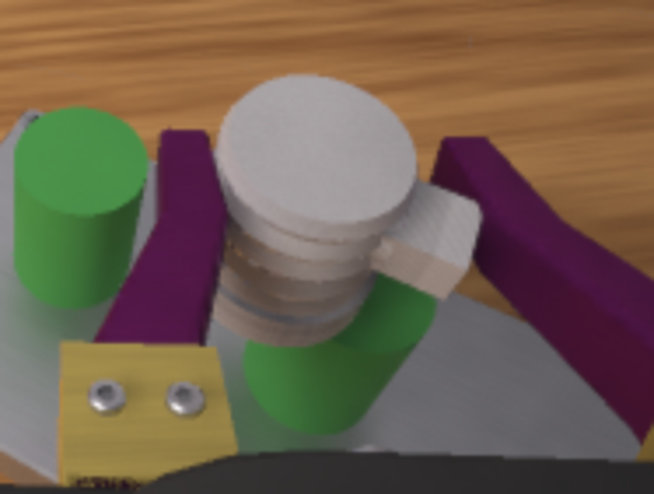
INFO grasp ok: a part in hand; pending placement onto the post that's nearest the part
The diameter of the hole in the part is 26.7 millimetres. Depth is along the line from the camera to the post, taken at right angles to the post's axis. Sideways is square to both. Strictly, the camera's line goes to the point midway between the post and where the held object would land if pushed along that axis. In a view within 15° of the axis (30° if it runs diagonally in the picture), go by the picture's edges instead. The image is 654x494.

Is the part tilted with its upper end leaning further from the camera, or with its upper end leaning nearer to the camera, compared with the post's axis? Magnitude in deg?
Nearer, 1°

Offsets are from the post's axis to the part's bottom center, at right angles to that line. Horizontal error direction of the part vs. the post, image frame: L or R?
L

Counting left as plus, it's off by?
14.0 mm
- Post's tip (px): (358, 282)
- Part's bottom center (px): (272, 262)
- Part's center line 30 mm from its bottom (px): (314, 160)
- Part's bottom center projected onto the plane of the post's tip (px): (270, 265)
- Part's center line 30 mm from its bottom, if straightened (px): (315, 157)
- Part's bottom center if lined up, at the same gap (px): (360, 278)
